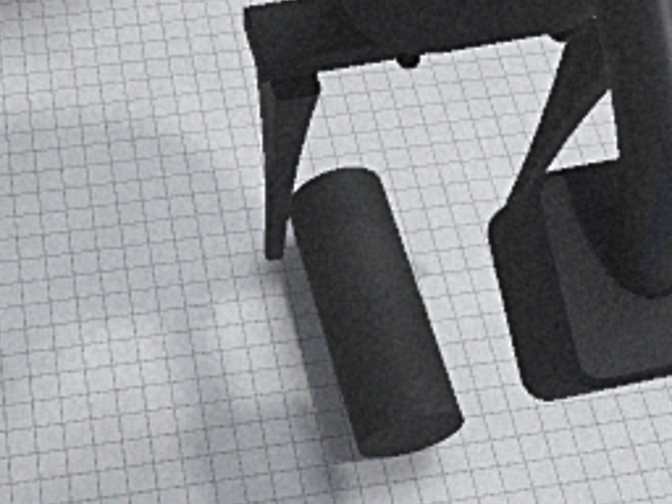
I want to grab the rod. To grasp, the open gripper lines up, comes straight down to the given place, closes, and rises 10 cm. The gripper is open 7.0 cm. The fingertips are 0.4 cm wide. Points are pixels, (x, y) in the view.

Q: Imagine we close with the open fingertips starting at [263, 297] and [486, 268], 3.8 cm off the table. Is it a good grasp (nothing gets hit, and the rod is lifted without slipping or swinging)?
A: No.
